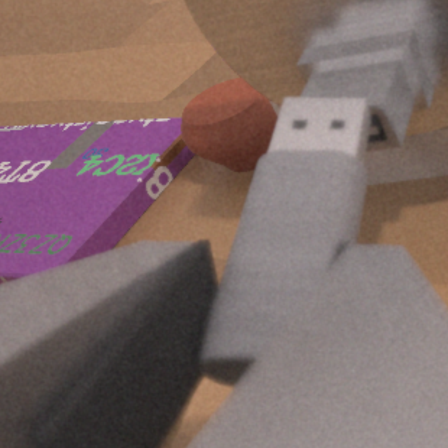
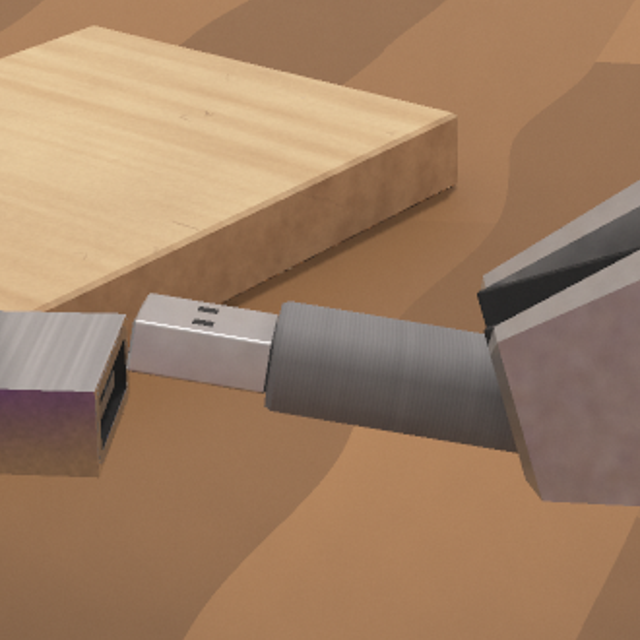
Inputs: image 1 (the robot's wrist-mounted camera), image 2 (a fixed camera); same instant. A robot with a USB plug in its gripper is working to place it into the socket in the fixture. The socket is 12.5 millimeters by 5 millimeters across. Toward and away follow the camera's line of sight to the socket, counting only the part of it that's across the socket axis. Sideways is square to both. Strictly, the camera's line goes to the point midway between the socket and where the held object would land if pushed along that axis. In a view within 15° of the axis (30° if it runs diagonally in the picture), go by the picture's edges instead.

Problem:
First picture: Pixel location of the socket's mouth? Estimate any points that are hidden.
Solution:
[345, 132]
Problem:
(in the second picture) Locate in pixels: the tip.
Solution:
[137, 330]
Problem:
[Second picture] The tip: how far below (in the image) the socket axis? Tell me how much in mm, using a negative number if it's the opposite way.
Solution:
-5.5
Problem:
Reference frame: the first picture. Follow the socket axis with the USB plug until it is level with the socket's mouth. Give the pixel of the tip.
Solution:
[332, 99]
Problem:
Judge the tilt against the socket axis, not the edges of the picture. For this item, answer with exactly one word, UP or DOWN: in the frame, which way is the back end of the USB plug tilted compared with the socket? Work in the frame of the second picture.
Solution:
DOWN
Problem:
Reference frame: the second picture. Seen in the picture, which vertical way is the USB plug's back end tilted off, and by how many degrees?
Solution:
Down, 8.0°
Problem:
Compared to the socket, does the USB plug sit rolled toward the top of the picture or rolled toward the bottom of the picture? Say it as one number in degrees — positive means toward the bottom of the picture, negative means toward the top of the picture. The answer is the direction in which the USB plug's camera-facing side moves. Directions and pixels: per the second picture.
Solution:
-13.3
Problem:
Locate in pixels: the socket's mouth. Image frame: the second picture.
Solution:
[113, 393]
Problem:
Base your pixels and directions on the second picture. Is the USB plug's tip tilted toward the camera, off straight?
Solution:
Yes.
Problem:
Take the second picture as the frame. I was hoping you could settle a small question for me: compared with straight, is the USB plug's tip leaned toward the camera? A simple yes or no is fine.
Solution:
Yes
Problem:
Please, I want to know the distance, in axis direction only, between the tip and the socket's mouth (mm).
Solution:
2.4 mm
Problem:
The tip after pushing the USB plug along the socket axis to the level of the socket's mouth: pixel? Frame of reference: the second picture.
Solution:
[110, 329]
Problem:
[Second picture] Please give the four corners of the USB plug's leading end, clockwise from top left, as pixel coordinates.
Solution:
[148, 291], [140, 340], [125, 371], [133, 319]
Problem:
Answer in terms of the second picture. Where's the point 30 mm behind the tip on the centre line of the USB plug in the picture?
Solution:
[479, 388]
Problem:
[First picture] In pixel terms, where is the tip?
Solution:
[328, 108]
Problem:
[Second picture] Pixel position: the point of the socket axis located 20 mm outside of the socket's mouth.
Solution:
[340, 400]
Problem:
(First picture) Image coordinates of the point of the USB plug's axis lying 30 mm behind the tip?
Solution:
[286, 280]
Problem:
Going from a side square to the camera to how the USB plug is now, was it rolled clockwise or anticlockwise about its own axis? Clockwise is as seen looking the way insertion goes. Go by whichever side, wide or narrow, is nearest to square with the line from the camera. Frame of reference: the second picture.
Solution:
Anticlockwise
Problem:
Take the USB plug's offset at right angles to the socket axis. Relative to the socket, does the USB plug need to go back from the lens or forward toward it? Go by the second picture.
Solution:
Back from the lens, 2.4 mm.
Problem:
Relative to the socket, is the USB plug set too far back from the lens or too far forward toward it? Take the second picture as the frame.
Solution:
Too far forward toward the lens, 2.4 mm.
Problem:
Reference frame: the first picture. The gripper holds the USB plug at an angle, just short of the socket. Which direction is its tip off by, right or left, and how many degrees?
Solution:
Left, 7.4 degrees
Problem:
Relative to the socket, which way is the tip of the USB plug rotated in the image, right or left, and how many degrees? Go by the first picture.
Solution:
Left, 7.4 degrees
